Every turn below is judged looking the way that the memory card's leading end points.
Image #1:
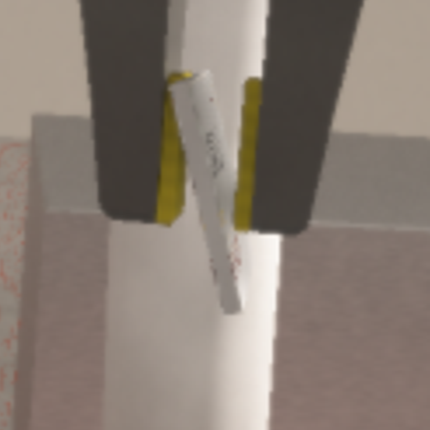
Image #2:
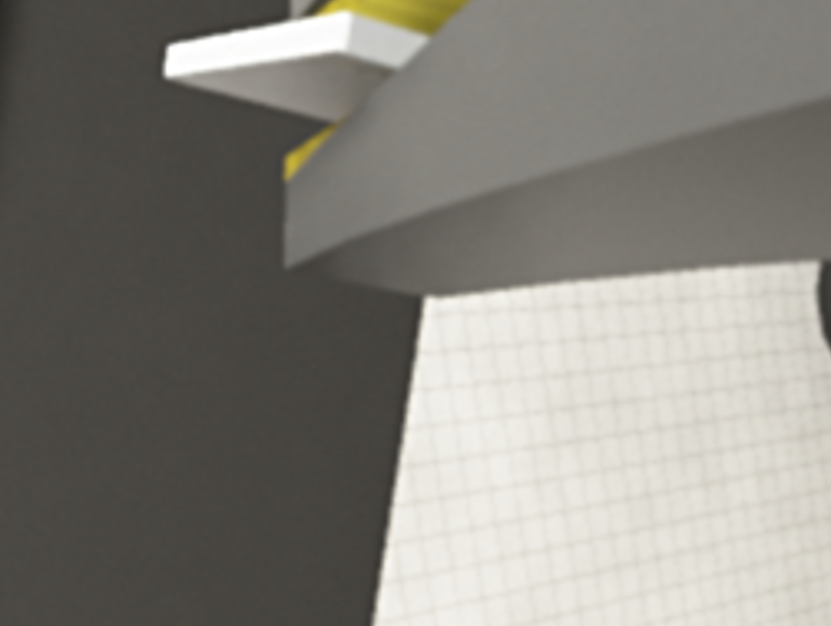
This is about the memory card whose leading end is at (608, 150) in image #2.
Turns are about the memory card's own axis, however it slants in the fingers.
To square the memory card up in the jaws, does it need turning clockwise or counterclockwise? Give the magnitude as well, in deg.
counterclockwise, 17.5°
